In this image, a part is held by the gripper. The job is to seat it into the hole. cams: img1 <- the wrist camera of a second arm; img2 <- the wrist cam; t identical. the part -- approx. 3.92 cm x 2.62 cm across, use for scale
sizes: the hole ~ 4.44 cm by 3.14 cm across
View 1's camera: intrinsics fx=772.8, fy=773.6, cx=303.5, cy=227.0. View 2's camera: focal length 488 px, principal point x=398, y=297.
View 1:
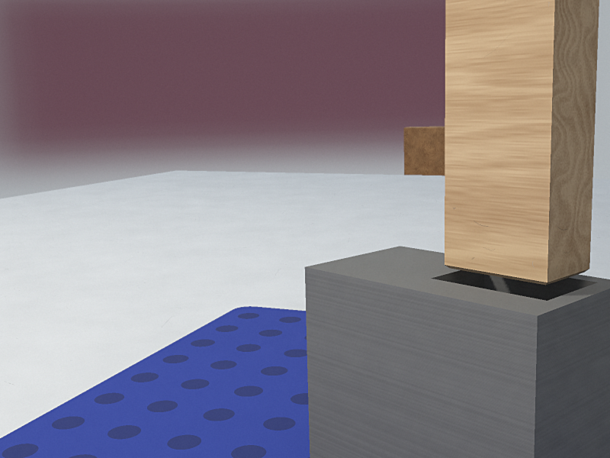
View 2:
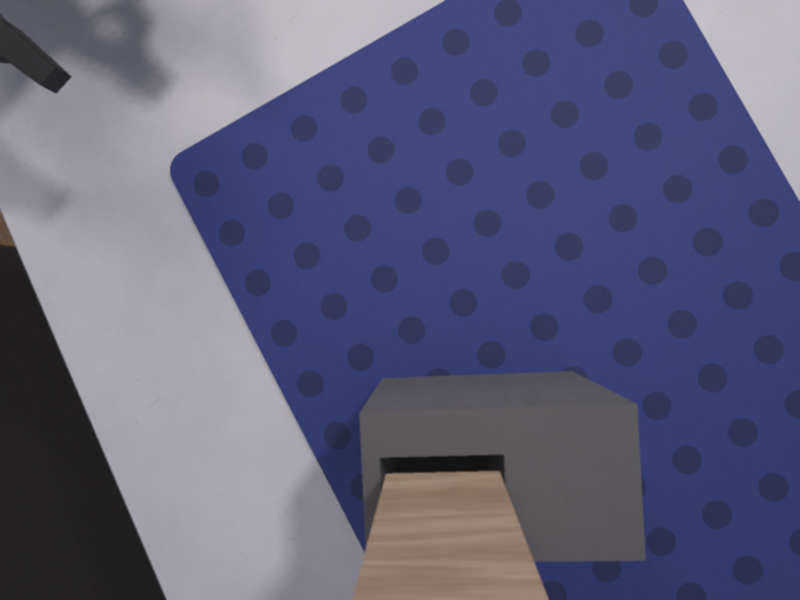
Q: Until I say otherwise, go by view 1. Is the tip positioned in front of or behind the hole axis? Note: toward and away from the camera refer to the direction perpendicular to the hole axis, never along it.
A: behind
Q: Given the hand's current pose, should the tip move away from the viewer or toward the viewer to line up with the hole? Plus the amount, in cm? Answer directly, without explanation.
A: toward, 0.16 cm
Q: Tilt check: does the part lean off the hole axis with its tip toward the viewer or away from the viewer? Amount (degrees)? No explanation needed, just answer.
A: 0°
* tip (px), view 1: x=515, y=270
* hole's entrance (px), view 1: x=512, y=280
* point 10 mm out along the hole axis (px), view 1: x=513, y=251
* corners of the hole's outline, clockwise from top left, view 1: x=430, y=278, x=484, y=263, x=598, y=282, x=547, y=300
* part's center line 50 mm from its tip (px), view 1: x=518, y=120
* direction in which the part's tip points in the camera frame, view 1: [0.02, 0.99, 0.16]
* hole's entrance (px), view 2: x=443, y=500
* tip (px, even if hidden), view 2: x=444, y=508
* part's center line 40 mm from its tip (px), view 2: x=447, y=572
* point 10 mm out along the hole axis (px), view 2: x=443, y=512
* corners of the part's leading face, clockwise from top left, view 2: x=390, y=476, x=495, y=473, x=499, y=542, x=393, y=543
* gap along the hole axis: 0.32 cm
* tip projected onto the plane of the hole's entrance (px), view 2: x=443, y=505
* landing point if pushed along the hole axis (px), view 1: x=515, y=279
